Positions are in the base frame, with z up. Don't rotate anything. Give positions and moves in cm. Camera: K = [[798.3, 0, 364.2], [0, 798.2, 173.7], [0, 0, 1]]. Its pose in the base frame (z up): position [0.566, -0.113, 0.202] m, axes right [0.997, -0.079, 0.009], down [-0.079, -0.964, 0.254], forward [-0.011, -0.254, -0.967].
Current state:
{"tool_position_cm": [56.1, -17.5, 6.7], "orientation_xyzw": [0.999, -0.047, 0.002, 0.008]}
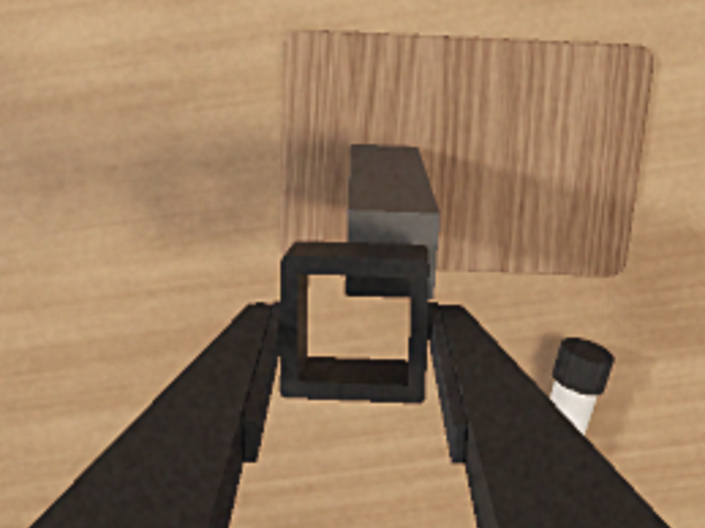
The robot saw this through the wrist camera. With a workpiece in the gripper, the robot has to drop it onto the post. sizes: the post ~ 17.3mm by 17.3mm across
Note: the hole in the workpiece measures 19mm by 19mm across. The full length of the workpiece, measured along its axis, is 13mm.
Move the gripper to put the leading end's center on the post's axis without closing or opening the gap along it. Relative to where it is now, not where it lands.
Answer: [0.7, 0.8, 0.0]

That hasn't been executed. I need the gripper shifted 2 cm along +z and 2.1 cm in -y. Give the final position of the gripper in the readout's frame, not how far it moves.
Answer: [56.1, -19.6, 8.7]
